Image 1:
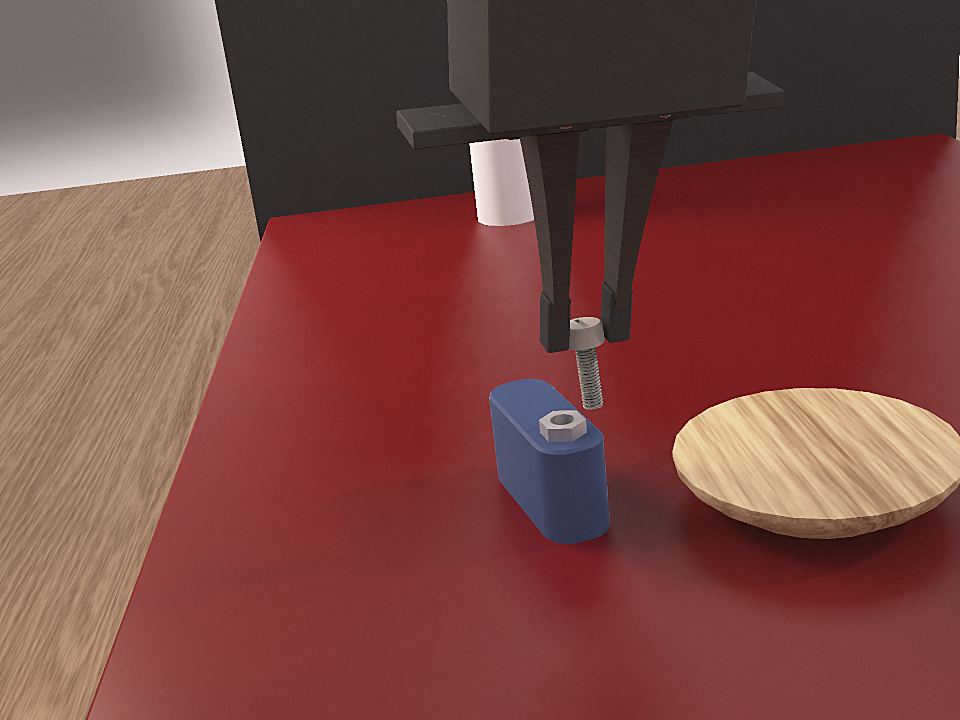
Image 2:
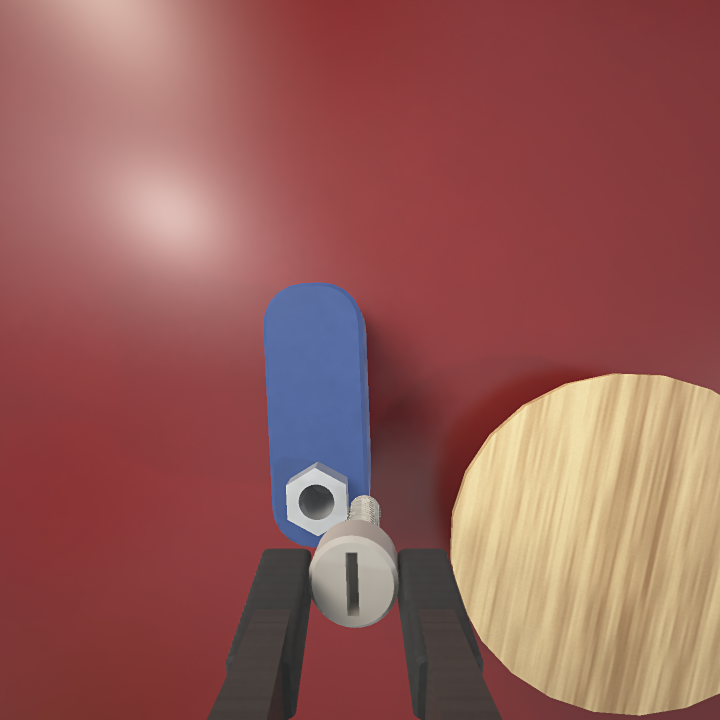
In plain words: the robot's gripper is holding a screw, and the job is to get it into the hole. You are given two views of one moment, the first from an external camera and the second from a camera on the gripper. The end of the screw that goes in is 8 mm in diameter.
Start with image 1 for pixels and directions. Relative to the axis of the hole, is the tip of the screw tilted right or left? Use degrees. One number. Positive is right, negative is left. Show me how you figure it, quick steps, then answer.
Tip at (593, 405)
30 mm back along its center line: (582, 332)
If it were straight, that would be at (587, 332)
The difference has a component of 4.2 px left
At about 2.7 px/mm, that's 4.2 / 2.7 = 1.6 mm
Its tail end leans asin(1.6 / 30) = 3° that way, so its tip points right
Final answer: 3
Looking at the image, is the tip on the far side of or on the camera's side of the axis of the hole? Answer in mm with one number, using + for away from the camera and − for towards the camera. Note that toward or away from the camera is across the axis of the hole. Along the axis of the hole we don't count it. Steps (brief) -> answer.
Image 1: tip at (593, 405), hole at (562, 419)
Image 2: tip at (364, 510), hole at (316, 502)
Let g be the gap along the axis, d the offset away from image 1's camera, and s the offset to the right in image 1
s ≈ 12.2 mm
In image 1 it looks 4.1 mm out along the axis: 0.9 g + 0.43 d - 0.01 s = 4.1
In image 2 it looks -2.4 mm out along the axis: 0.41 g - 0.91 d - 0.03 s = -2.4
Solving: g = 3.0 mm, d = 3.6 mm
Final answer: 3.6
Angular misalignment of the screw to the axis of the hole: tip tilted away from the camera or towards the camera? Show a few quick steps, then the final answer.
Tip at (593, 405)
30 mm back along its center line: (582, 332)
If it were straight, that would be at (587, 332)
The difference has a component of 1.4 px away from the camera
At about 0.99 px/mm, that's 1.4 / 0.99 = 1.4 mm
Its tail end leans asin(1.4 / 30) = 3° that way, so its tip points towards the camera
Final answer: towards
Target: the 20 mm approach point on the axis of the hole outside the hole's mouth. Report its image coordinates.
(557, 371)
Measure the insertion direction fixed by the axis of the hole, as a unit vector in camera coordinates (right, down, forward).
[0.11, 0.92, 0.38]
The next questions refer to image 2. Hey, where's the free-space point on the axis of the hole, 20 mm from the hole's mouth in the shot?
(301, 541)
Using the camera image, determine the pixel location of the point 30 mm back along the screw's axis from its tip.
(354, 572)
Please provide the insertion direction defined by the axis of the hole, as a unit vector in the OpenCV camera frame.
[0.06, -0.05, 1.00]
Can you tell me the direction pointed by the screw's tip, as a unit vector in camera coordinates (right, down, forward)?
[0.09, 0.01, 1.00]
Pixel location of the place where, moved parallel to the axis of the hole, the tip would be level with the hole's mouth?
(365, 505)
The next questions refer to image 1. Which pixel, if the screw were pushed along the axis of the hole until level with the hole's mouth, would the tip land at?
(593, 412)
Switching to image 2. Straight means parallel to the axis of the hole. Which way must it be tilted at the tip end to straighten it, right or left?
left
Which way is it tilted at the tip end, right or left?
right
